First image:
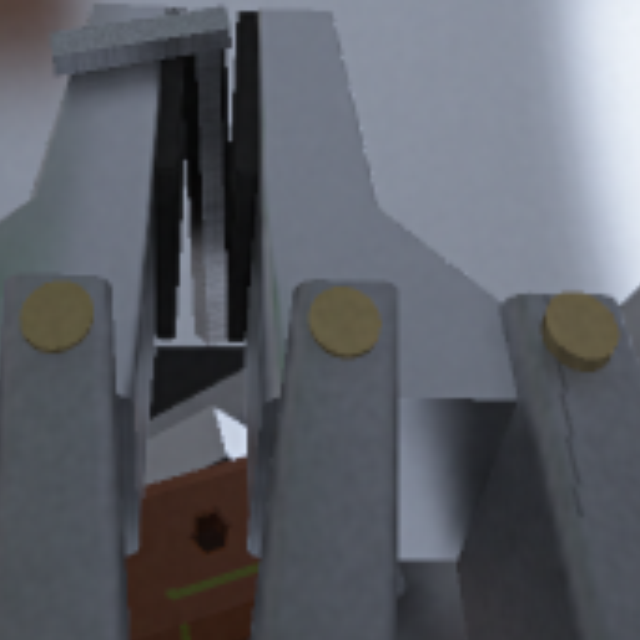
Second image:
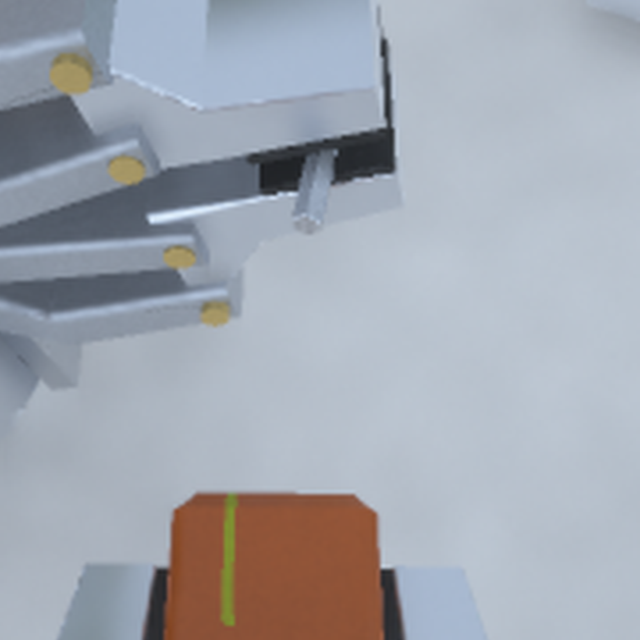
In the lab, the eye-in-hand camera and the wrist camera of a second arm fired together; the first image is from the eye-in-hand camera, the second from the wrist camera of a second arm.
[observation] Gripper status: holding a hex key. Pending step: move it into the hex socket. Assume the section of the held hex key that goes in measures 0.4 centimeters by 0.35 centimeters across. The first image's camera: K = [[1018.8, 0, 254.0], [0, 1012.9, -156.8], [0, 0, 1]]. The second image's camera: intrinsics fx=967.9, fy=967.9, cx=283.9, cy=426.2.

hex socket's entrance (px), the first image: (210, 530)
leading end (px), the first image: (214, 330)
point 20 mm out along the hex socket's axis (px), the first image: (214, 449)
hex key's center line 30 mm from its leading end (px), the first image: (205, 88)
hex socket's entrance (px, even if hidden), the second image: (287, 535)
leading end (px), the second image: (306, 225)
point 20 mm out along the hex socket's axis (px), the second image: (288, 367)
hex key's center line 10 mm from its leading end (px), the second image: (319, 164)
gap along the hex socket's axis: 40.1 mm
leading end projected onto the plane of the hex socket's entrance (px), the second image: (308, 535)
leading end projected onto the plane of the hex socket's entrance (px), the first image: (205, 512)

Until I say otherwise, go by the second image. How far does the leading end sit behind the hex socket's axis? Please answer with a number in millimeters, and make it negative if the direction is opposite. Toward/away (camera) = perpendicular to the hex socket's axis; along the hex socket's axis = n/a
+0.1

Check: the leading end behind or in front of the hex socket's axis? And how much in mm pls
behind, 0.1 mm

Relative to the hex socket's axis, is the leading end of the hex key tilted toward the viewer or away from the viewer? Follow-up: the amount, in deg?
toward, 0.7°

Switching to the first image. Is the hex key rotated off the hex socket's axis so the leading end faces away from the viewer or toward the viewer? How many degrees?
toward, 9.5°

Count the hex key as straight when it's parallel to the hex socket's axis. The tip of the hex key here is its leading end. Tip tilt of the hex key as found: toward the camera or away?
As found, the tip is tilted 9.5° toward the camera.
